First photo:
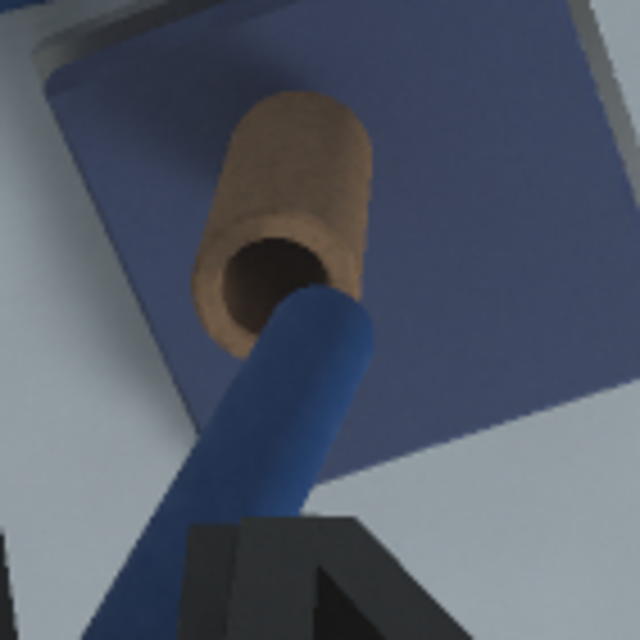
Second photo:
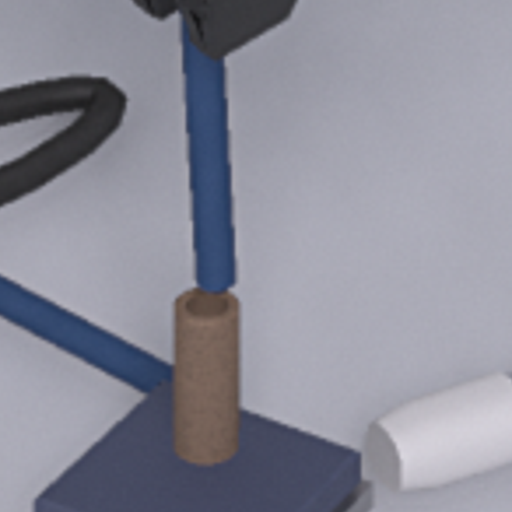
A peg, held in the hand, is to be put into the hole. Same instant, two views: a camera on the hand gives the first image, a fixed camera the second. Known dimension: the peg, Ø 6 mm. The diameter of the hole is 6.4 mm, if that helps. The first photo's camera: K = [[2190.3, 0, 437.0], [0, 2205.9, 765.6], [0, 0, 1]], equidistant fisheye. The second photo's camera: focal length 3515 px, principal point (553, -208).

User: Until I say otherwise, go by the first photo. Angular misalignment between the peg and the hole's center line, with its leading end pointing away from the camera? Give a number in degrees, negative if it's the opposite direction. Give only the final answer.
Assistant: 0

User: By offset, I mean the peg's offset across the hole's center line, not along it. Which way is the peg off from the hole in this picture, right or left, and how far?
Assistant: Right, 3.2 mm

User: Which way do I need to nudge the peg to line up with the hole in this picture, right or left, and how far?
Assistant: Left, 3.2 mm

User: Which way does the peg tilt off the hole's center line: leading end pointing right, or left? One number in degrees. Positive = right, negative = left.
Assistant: 8

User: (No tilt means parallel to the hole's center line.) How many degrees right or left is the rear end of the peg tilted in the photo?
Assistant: 8° left.
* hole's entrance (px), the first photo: (275, 290)
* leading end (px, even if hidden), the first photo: (324, 331)
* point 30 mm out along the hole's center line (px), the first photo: (231, 524)
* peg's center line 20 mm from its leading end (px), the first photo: (249, 474)
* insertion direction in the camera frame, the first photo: [0.00, -0.55, 0.84]
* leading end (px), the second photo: (216, 286)
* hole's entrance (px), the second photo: (206, 303)
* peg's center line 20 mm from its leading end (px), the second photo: (209, 162)
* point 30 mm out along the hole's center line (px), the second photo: (207, 130)
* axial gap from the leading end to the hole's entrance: 5.0 mm
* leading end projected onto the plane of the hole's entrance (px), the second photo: (216, 314)
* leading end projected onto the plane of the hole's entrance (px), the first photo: (328, 300)
